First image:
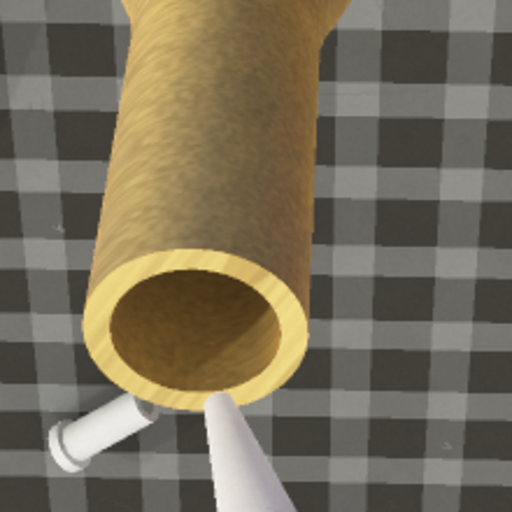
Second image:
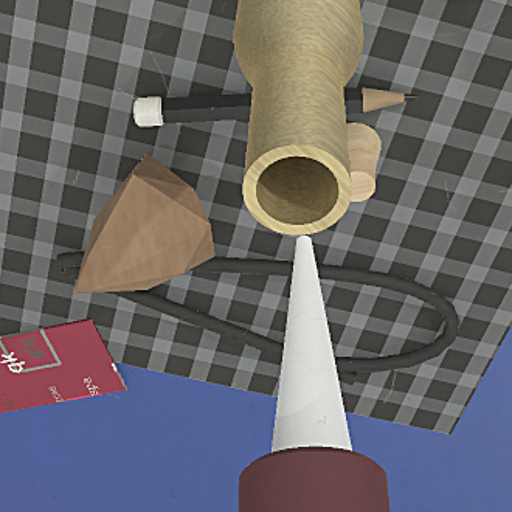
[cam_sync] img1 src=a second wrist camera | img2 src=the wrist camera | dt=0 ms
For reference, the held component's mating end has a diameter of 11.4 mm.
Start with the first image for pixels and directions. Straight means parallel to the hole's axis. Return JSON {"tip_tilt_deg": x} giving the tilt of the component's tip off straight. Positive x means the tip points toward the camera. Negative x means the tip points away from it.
{"tip_tilt_deg": -8.1}
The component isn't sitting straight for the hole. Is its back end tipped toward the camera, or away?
Toward
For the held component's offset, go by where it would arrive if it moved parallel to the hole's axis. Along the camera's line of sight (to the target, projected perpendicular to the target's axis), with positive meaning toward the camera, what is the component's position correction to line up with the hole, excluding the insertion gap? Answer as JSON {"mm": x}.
{"mm": -2}
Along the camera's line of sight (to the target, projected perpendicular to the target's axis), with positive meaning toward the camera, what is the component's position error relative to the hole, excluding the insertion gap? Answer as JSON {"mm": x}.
{"mm": 2}
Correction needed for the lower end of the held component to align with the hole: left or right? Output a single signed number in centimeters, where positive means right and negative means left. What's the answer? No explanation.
-0.2
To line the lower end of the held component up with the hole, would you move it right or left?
left
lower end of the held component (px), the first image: (218, 403)
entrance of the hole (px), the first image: (195, 332)
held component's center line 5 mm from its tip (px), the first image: (233, 447)
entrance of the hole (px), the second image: (297, 191)
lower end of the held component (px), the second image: (303, 240)
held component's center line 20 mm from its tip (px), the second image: (308, 355)
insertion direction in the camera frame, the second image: [0.04, -0.51, 0.86]
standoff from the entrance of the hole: 0.9 cm
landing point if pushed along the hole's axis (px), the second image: (303, 205)
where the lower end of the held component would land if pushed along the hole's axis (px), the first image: (226, 316)
